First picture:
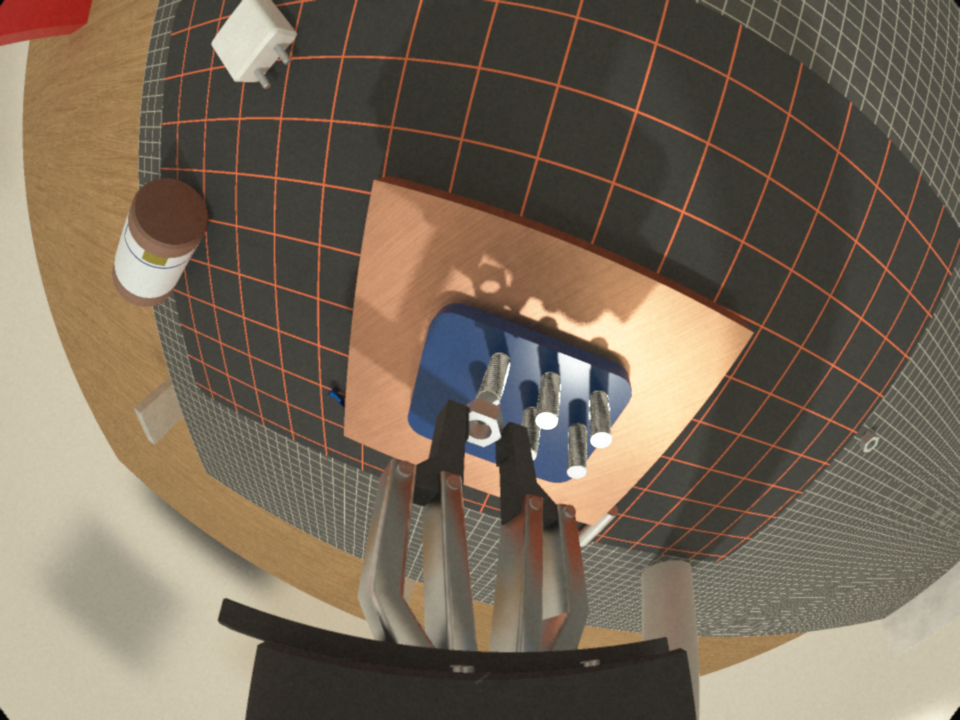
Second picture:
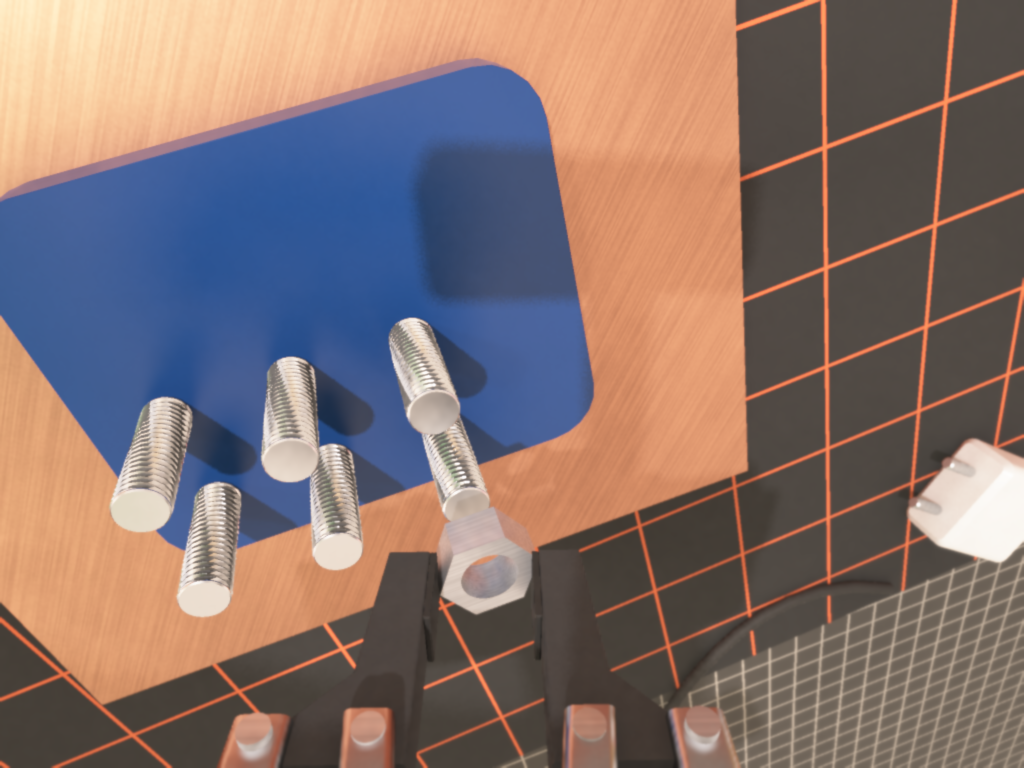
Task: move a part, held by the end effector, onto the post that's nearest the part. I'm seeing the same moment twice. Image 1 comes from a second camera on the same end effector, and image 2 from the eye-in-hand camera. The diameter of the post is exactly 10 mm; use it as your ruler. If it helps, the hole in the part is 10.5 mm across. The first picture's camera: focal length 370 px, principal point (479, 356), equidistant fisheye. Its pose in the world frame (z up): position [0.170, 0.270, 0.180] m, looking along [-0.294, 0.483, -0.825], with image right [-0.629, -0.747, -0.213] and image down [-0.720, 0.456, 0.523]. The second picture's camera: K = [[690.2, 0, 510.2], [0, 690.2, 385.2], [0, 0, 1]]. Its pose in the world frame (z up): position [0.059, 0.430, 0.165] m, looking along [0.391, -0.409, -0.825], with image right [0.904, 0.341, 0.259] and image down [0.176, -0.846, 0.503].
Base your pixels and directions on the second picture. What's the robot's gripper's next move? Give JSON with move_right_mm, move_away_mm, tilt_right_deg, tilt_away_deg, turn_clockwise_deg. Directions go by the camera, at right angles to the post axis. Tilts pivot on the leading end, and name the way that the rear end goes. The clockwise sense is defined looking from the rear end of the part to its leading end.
{"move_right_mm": -0.1, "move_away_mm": -0.2, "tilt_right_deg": 0, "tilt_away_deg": 0, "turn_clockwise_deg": 0}
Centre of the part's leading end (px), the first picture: (483, 415)
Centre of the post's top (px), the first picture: (488, 399)
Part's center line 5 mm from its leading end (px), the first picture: (480, 423)
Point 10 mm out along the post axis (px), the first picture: (483, 415)
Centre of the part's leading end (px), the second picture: (479, 544)
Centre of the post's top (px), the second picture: (467, 507)
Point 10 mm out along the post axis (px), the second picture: (478, 541)
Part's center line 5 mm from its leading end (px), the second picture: (485, 563)
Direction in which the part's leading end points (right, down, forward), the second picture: [-0.26, -0.50, 0.83]
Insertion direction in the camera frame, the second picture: [-0.26, -0.50, 0.82]
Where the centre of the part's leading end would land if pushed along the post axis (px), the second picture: (467, 507)
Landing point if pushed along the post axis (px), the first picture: (488, 399)
